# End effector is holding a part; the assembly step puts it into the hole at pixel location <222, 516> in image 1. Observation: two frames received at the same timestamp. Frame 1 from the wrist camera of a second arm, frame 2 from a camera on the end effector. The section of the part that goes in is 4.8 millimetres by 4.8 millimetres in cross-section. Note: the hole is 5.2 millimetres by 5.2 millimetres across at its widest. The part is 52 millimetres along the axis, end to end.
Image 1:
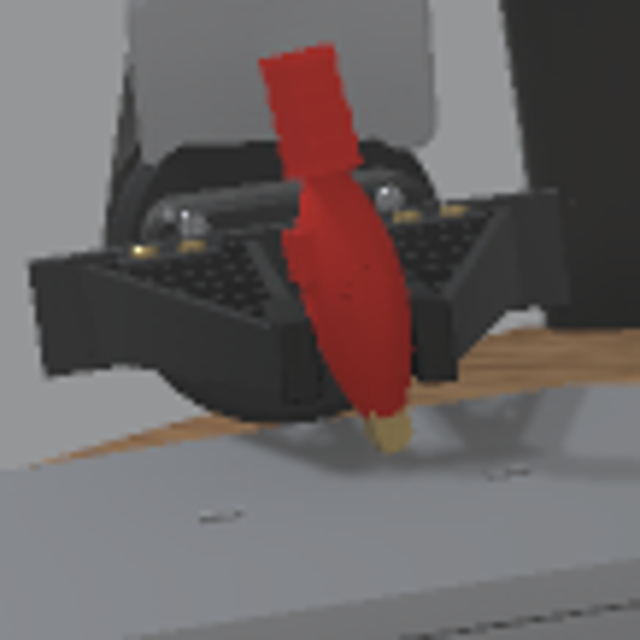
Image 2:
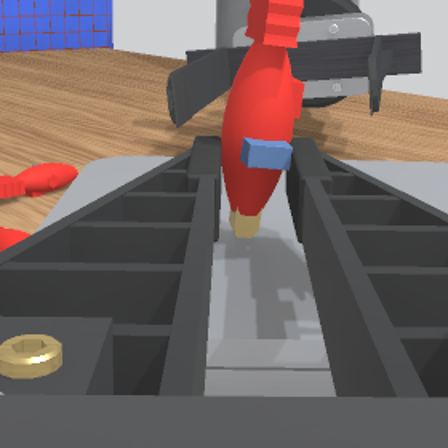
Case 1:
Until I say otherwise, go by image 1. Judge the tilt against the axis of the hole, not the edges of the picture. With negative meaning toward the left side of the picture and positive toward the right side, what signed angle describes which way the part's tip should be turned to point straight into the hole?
-6°
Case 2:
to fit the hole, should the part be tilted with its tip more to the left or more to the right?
left
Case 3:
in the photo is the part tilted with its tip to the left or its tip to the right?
right
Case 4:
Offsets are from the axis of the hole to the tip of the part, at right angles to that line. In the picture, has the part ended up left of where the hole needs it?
No
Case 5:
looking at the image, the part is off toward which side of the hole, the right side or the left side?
the right side
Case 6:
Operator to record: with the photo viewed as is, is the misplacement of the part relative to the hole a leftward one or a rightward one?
Rightward
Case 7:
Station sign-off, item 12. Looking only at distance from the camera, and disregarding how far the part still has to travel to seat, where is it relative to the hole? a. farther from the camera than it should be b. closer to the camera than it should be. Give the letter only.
a
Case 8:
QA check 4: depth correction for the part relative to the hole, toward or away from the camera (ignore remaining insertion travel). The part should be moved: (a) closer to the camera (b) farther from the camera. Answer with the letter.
a
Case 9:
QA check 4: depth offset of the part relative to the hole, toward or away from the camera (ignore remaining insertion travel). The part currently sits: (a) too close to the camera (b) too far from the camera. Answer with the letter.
b
